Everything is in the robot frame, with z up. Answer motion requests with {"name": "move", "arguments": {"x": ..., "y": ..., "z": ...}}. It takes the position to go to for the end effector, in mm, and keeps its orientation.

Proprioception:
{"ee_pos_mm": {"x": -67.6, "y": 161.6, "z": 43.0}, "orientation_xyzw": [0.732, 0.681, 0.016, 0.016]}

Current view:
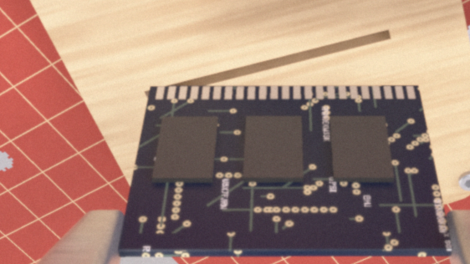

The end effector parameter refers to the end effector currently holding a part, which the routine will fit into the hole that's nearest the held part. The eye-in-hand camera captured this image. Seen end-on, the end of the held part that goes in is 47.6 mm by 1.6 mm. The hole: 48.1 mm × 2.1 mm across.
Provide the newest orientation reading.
[0.732, 0.681, 0.016, 0.016]
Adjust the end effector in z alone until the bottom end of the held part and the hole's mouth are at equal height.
{"name": "move", "arguments": {"x": -67.6, "y": 161.6, "z": 33.2}}
